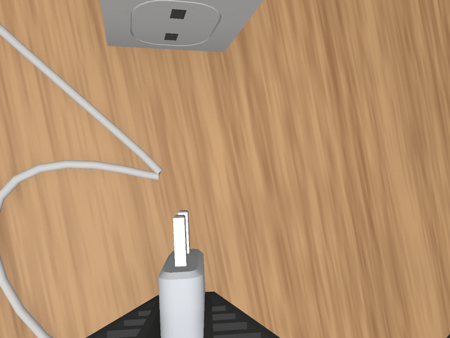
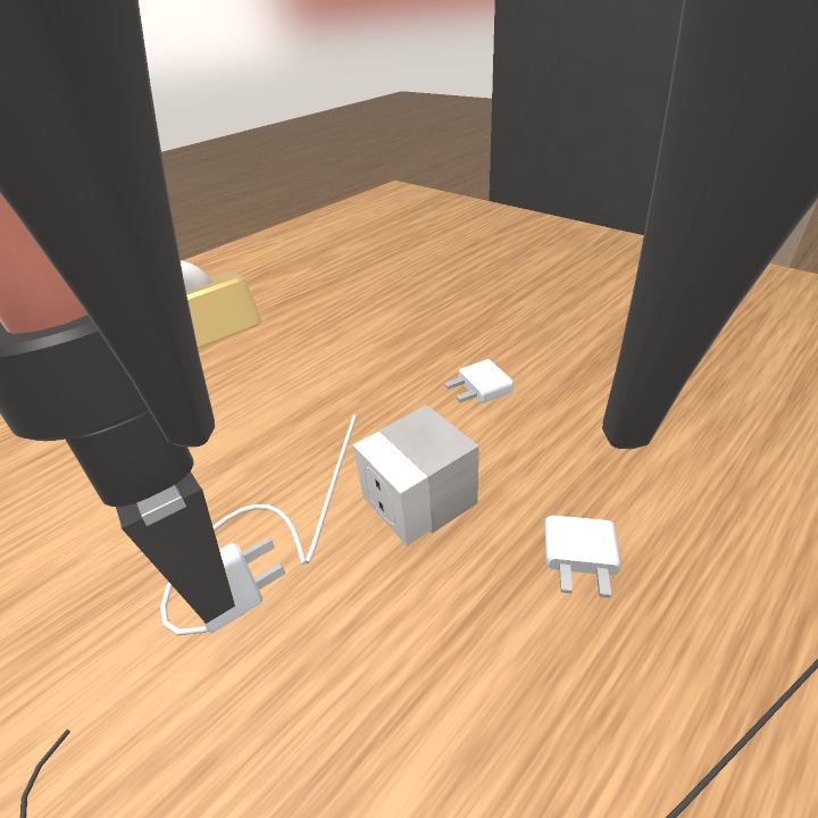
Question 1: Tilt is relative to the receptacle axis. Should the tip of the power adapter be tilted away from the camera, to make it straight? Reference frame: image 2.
No
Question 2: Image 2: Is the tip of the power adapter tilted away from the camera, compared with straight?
Yes
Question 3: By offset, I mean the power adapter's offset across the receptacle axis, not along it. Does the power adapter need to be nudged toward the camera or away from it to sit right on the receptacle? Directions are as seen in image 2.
Away from it
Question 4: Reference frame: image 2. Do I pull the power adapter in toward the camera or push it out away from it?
Push it out away from the camera, 1.1 mm.
